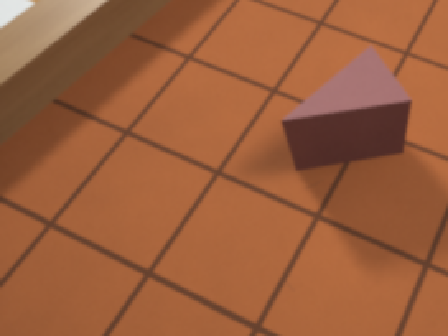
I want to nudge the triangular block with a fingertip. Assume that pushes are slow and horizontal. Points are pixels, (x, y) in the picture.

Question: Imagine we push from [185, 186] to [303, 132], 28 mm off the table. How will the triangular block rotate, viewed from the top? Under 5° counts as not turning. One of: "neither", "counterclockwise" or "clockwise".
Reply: neither
